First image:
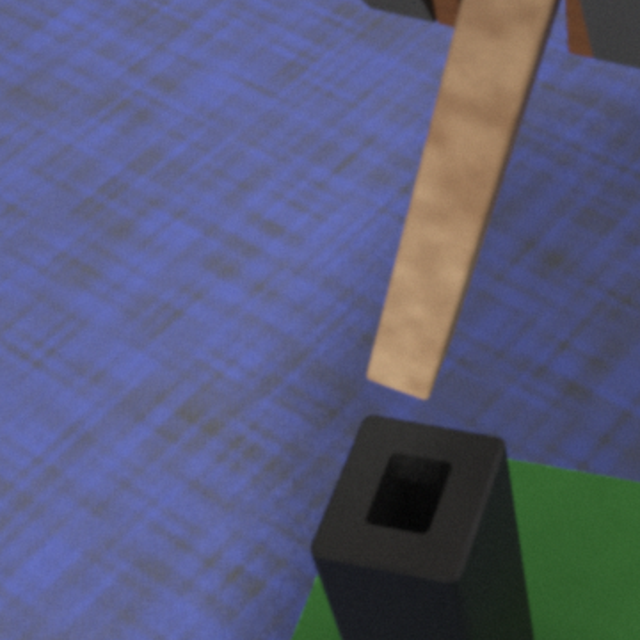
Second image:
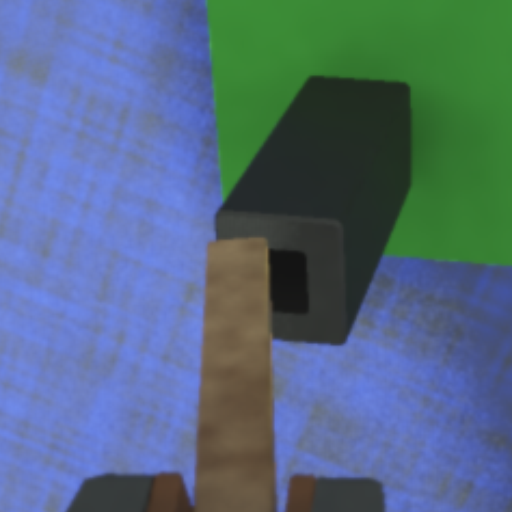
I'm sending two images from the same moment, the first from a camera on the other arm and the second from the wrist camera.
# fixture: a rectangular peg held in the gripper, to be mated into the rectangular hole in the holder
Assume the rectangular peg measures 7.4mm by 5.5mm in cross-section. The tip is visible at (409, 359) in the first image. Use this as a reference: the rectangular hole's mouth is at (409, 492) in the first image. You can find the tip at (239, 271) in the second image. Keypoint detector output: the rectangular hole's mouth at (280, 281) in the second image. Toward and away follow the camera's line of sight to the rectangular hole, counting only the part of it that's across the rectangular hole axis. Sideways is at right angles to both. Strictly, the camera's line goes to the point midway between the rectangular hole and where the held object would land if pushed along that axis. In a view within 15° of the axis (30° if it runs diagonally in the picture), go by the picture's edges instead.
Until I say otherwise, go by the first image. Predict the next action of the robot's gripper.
Swing the rectangular peg's rear end 16 deg left and 7 deg to the far side, pivoting on its tip. Move the rectangular peg 2.5 mm left and 6.6 mm to the near side. Then push it straight in.

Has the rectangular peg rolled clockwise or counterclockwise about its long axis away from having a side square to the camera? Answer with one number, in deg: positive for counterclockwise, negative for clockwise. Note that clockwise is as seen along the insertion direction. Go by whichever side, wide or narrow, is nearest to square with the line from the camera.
-5
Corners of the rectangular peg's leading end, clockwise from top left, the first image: (395, 321), (446, 340), (423, 397), (371, 378)
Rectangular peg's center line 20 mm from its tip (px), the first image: (454, 203)
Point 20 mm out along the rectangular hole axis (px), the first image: (373, 343)
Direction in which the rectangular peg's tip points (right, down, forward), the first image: [-0.26, 0.55, 0.80]
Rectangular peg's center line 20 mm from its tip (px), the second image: (238, 395)
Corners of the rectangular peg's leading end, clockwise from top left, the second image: (212, 242), (261, 239), (265, 298), (216, 302)
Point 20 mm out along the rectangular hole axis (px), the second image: (217, 399)
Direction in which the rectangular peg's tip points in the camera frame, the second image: [-0.19, -0.39, 0.90]
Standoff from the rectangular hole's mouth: 9.5 mm
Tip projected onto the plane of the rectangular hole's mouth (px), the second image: (268, 221)
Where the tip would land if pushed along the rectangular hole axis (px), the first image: (423, 427)

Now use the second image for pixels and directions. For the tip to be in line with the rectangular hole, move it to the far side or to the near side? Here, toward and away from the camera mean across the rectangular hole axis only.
Far side

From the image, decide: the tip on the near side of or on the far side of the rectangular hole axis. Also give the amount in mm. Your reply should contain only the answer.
5.8 mm to the near side
